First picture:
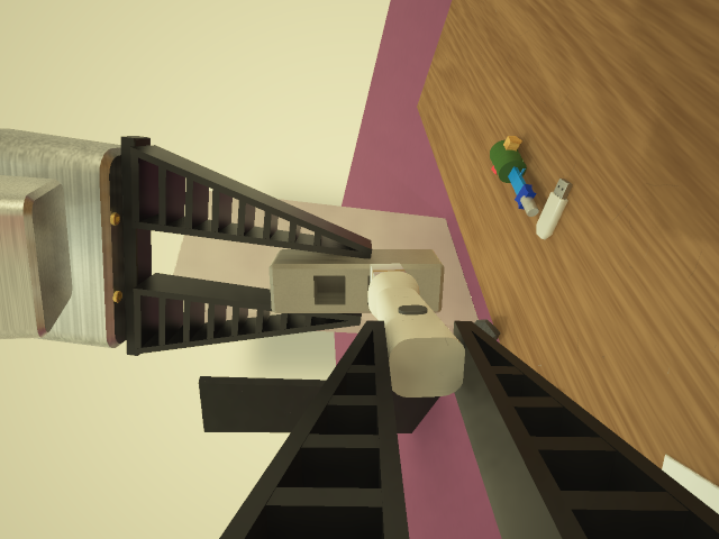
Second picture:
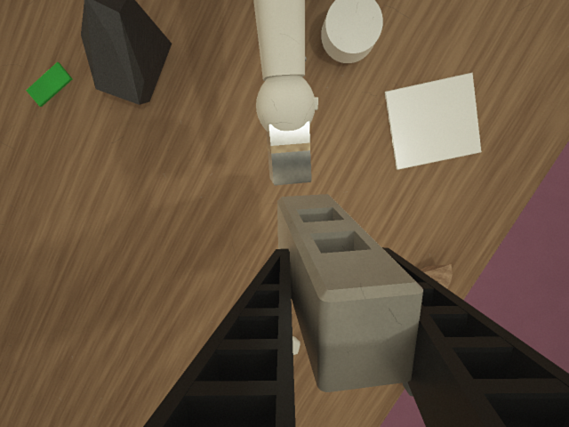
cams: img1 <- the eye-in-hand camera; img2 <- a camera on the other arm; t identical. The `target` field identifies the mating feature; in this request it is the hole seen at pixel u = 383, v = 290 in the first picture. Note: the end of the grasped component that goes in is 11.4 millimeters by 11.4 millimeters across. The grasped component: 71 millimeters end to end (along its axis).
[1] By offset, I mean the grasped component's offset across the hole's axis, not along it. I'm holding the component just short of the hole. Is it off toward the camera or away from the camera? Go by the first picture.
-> It's off toward the camera.

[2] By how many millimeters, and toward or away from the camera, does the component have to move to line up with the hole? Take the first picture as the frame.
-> 9.5 mm away from the camera.

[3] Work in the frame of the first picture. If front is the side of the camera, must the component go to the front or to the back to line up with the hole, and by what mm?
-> To the back, 9.5 mm.

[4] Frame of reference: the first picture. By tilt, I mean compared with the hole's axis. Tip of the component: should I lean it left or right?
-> Right.
